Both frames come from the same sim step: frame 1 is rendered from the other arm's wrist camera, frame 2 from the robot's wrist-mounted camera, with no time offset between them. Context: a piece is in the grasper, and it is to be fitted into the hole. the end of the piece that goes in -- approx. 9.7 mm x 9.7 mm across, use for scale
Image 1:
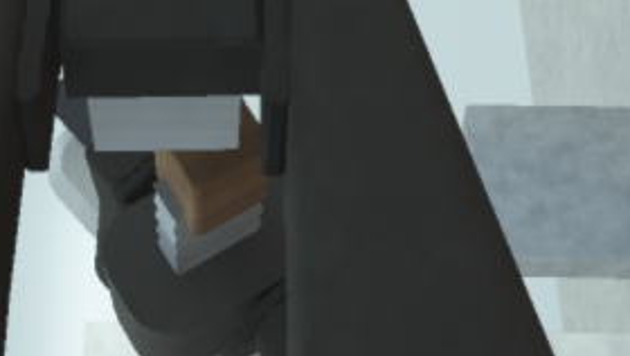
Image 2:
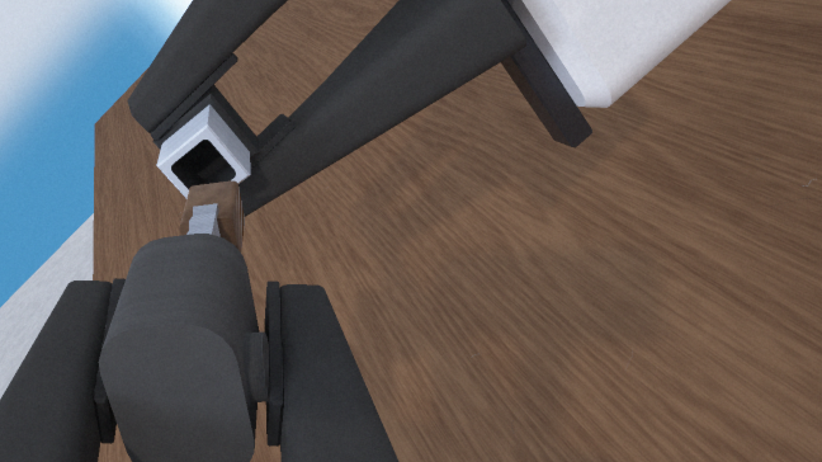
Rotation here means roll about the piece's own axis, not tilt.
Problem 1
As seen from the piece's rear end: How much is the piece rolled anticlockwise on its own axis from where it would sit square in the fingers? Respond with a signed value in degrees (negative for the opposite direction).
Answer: 11
